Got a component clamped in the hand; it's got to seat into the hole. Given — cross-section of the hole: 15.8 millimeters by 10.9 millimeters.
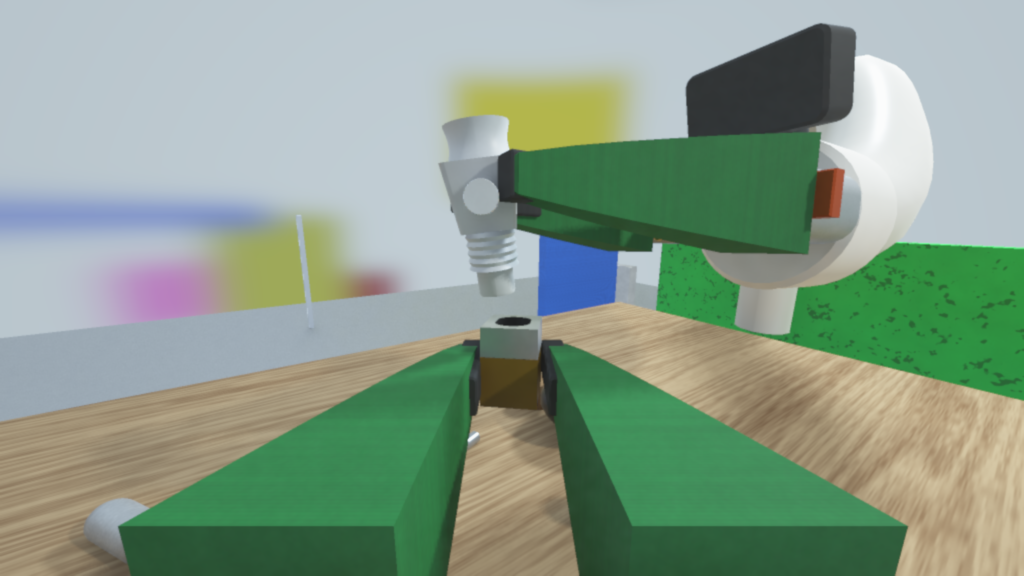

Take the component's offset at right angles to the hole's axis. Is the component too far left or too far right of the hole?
left
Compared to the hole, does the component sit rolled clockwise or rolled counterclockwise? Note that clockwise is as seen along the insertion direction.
Counterclockwise
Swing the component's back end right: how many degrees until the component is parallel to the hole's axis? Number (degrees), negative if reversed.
8
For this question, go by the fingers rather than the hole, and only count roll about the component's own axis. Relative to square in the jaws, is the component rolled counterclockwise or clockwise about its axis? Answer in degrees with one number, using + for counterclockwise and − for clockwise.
-29
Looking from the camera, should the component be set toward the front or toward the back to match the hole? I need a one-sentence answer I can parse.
It should be set toward the back.
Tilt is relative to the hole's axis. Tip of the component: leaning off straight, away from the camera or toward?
Away
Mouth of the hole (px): [513, 321]
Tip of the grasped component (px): [497, 291]
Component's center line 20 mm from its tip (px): [488, 223]
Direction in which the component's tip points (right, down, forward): [0.12, 0.97, 0.22]
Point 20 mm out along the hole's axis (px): [514, 257]
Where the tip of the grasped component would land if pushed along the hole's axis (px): [497, 324]
